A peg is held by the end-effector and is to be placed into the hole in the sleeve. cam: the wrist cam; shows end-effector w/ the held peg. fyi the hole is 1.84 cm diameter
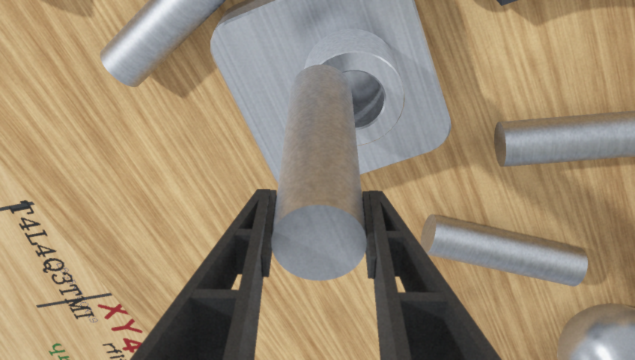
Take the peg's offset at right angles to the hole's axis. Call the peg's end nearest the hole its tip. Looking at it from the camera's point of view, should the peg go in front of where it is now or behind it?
behind

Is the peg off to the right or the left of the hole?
It's off to the left.

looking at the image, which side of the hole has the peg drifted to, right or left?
left

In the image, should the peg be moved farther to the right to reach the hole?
Yes
